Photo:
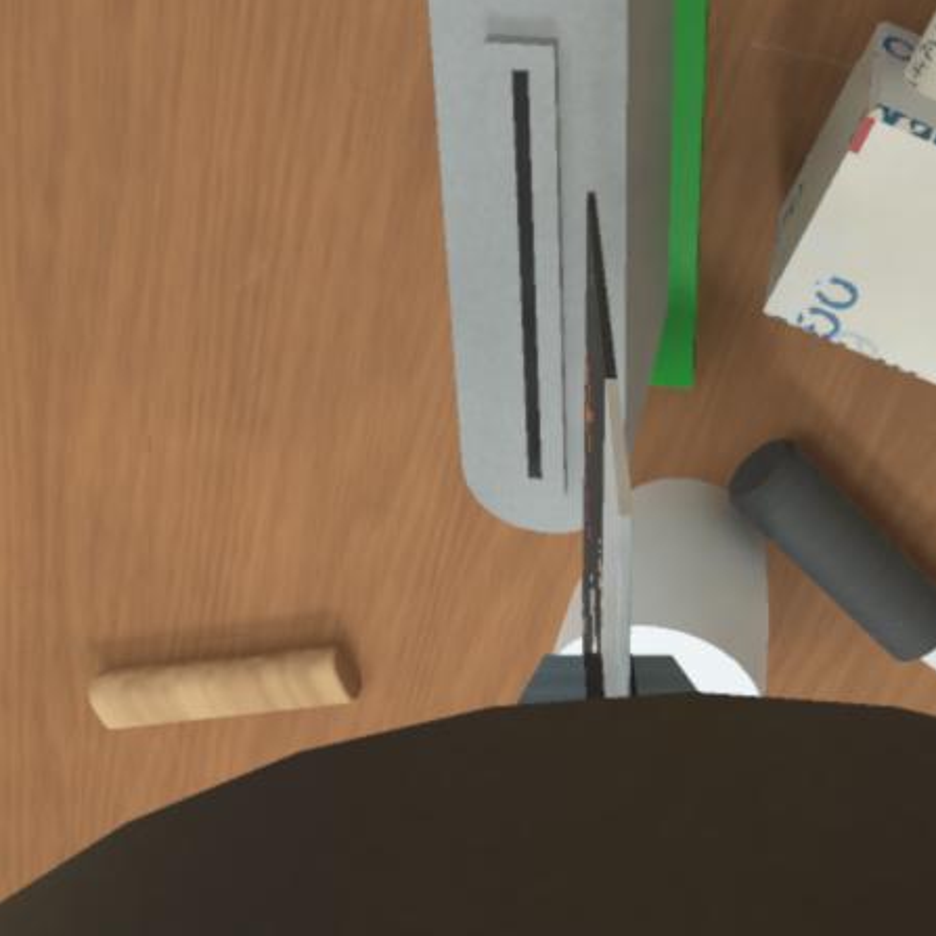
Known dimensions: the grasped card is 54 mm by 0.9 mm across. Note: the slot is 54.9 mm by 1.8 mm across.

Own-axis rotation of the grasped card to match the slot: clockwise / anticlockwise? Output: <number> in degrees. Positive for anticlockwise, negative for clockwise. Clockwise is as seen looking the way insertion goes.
0

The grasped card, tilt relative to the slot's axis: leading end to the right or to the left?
Left

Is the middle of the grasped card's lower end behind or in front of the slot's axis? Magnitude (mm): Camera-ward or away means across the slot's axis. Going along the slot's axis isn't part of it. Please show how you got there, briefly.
Leading end at [588, 429], slot at [528, 292]
Gap along the axis ≈ 13.1 mm
Pushed straight in, it lands at [606, 363]
Its miss has a component of 43.1 px away from the viewer
Scale that way ≈ 7.05 px/mm
Offset = 43.1 / 7.05 = 6.1 mm
Final answer: 6.1 mm behind

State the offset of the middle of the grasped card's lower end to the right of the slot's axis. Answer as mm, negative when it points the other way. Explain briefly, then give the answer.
Leading end at [588, 429], slot at [528, 292]
Gap along the axis ≈ 13.1 mm
Pushed straight in, it lands at [606, 363]
Its miss has a component of 96.6 px to the right
Scale that way ≈ 8.51 px/mm
Offset = 96.6 / 8.51 = 11.4 mm
Final answer: +11.4

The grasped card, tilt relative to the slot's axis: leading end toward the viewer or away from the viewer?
Away
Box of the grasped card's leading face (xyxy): [581, 204, 595, 629]
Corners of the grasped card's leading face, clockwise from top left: [586, 204], [595, 204], [589, 629], [581, 629]
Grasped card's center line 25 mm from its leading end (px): [594, 518]
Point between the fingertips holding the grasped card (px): [606, 696]
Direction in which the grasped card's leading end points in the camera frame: [0.00, -0.43, 0.90]
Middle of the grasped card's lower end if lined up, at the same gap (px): [505, 355]
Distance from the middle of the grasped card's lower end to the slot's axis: 12.9 mm
